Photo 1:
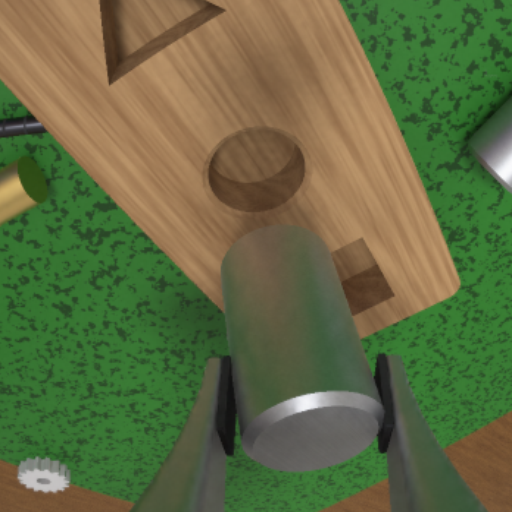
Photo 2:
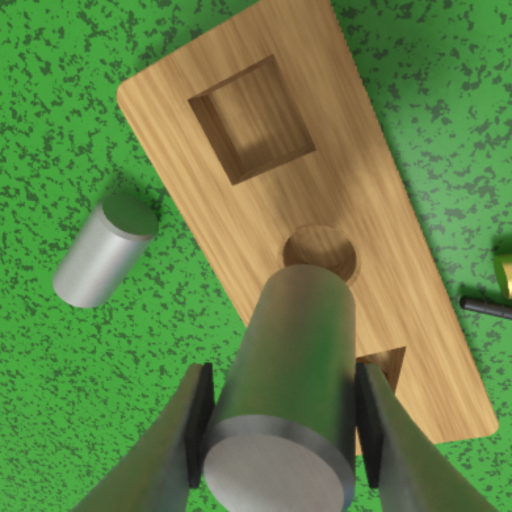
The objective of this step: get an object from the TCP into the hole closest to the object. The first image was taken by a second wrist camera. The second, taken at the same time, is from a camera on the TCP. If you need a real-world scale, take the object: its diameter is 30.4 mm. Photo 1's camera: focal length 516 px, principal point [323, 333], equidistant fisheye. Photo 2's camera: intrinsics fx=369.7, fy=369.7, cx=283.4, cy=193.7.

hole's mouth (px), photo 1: [257, 175]
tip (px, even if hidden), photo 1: [275, 264]
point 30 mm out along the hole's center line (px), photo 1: [270, 230]
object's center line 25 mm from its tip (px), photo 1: [290, 332]
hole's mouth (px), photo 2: [318, 261]
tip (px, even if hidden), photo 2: [308, 302]
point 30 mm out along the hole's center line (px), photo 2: [310, 305]
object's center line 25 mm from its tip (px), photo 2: [296, 360]
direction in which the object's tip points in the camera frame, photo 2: [0.18, -0.34, 0.92]
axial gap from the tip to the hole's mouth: 3.71 cm
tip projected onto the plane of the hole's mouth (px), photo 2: [318, 247]
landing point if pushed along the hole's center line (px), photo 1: [259, 192]
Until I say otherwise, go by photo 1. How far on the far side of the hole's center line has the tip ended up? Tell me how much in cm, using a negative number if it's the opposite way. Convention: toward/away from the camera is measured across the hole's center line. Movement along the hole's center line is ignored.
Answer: +0.64
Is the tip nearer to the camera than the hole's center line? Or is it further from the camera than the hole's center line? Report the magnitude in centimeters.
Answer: 0.64 cm further
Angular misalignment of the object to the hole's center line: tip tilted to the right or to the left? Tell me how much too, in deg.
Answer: 0°
